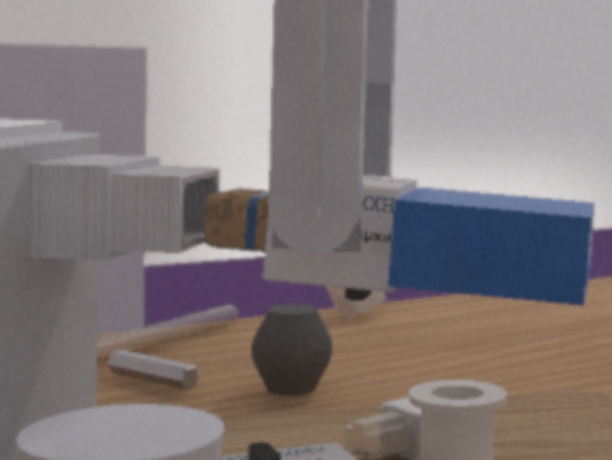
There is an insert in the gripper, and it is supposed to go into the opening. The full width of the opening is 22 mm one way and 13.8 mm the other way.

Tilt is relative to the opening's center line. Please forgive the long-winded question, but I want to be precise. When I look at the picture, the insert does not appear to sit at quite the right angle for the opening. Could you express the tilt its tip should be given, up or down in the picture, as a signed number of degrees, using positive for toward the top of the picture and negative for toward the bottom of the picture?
-3.0°
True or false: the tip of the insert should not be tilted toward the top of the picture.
True
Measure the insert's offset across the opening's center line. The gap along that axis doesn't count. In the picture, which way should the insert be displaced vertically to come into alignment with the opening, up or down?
Up
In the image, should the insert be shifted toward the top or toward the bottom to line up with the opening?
Toward the top
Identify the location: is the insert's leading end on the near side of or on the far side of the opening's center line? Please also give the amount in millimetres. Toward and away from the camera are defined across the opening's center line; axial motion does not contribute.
far side, 1.7 mm
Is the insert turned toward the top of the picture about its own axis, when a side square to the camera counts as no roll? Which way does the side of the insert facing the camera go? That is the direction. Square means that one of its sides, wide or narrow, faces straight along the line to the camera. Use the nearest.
no
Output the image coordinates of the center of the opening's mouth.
x=201, y=208
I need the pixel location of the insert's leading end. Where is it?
x=217, y=216
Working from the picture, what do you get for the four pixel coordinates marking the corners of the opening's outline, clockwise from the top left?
x=185, y=184, x=217, y=176, x=217, y=231, x=184, y=243
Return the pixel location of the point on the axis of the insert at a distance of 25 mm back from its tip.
x=318, y=225
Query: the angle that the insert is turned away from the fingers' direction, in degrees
92.8 degrees
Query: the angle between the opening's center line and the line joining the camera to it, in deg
69.6 degrees
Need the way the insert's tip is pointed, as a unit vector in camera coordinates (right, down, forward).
[-0.99, -0.08, 0.10]
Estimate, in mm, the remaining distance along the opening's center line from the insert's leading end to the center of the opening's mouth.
3.6 mm
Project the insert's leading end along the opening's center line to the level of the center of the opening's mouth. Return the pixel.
x=203, y=215
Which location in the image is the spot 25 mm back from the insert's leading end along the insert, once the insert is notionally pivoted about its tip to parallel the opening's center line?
x=317, y=220
